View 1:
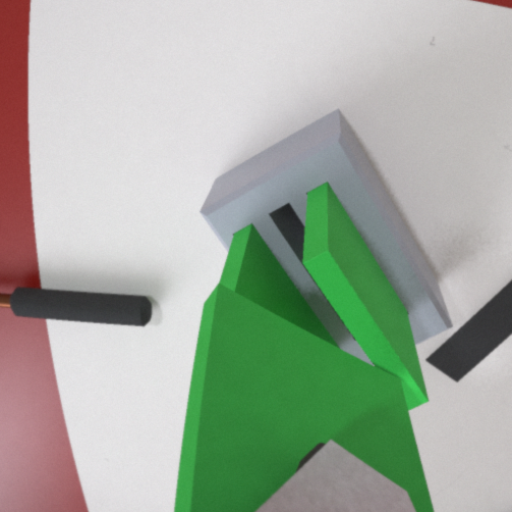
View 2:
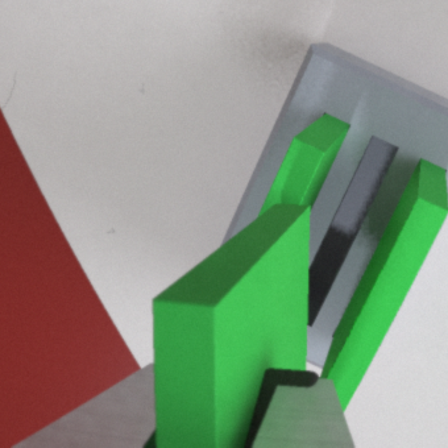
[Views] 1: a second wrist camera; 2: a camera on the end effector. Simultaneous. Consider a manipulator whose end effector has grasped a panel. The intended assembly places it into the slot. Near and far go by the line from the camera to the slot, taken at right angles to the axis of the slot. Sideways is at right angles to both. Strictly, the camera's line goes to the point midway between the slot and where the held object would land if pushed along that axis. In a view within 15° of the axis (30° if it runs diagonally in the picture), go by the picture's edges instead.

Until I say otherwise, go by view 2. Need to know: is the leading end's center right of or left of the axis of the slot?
Left

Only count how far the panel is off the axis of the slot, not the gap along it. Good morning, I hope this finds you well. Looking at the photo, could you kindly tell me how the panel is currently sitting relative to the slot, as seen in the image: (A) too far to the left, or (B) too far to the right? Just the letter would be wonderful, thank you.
A

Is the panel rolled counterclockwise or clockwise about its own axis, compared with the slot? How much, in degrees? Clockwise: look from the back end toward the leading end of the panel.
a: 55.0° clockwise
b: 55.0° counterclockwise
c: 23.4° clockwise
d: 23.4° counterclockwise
d

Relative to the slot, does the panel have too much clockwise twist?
No.

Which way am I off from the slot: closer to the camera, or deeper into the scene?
Deeper into the scene.

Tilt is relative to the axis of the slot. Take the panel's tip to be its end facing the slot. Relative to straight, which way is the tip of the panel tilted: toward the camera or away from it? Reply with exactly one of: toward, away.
away

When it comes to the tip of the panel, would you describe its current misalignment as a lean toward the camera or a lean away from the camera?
Away

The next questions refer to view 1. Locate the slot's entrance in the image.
x=323, y=276

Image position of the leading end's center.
x=307, y=344

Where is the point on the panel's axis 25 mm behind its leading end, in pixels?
x=313, y=428

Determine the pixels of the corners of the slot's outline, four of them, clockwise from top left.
x=268, y=213, x=289, y=202, x=374, y=331, x=355, y=340

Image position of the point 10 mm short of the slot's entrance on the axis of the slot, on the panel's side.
x=323, y=293

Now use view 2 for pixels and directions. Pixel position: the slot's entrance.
x=341, y=234

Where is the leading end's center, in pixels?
x=290, y=335

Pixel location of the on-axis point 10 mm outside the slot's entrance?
x=335, y=246

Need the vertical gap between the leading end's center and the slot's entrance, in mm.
45.1 mm

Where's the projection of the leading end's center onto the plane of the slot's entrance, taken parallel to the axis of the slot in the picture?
x=324, y=264

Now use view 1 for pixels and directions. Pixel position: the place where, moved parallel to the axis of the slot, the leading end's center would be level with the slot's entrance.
x=310, y=252
